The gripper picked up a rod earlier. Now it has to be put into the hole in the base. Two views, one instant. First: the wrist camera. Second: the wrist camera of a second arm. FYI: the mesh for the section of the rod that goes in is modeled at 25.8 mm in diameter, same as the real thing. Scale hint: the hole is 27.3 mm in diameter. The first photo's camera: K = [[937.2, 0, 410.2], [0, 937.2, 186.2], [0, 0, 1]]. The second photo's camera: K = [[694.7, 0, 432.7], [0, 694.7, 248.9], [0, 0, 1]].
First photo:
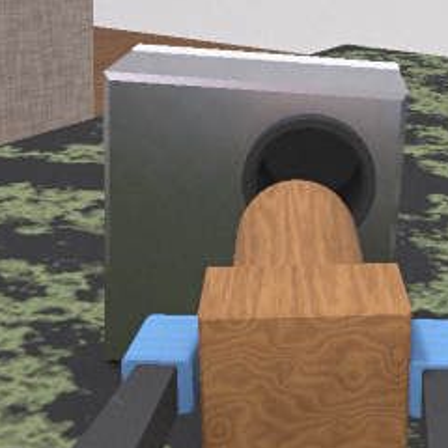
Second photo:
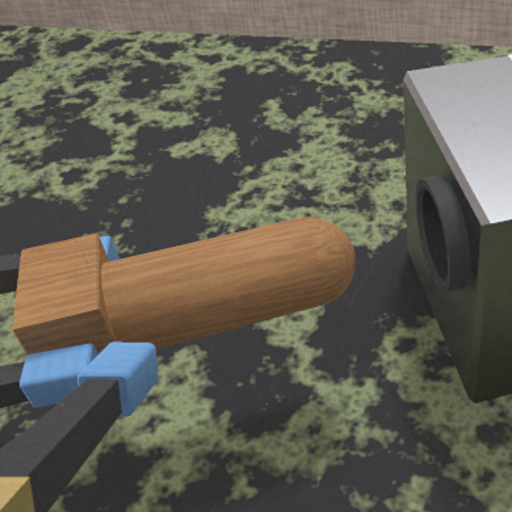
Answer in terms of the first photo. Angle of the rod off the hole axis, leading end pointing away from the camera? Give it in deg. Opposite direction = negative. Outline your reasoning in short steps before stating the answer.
If it were straight, the rod would be seen about 19° from end-on
It's seen about 19° from end-on
Its rear end leans 19 - 19 = 0°
Answer: 0
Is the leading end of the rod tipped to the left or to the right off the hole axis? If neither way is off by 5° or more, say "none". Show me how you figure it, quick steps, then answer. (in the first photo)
Leading end at (296, 220)
50 mm back along its center line: (301, 310)
If it were straight, that would be at (287, 309)
The difference has a component of 14.0 px to the right
At about 5.61 px/mm, that's 14.0 / 5.61 = 2.5 mm
Its rear end leans asin(2.5 / 50) = 3° that way, so its leading end points to the left
Answer: none
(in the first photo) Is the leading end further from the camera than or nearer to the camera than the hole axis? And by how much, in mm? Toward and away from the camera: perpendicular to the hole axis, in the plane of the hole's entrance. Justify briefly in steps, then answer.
The first photo: leading end at (296, 220), hole at (309, 184)
The second photo: leading end at (353, 251), hole at (431, 236)
Let g be the gap along the axis, d the offset away from the first photo's camera, and s the offset to the right in the first photo
s ≈ -2.5 mm
In the first photo it looks 8.5 mm out along the axis: 0.28 g + 0.96 d + 0.02 s = 8.5
In the second photo it looks 23.3 mm out along the axis: 0.98 g + 0.16 d - 0.15 s = 23.3
Solving: g = 23.0 mm, d = 2.2 mm
Answer: Further, 2.2 mm
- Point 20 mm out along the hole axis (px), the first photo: (308, 208)
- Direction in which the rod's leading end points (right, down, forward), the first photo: [-0.13, -0.29, 0.95]
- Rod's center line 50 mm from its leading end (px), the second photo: (175, 295)
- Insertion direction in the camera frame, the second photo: [0.95, -0.20, 0.22]
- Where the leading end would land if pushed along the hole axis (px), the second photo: (429, 235)
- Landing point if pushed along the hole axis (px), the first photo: (299, 191)
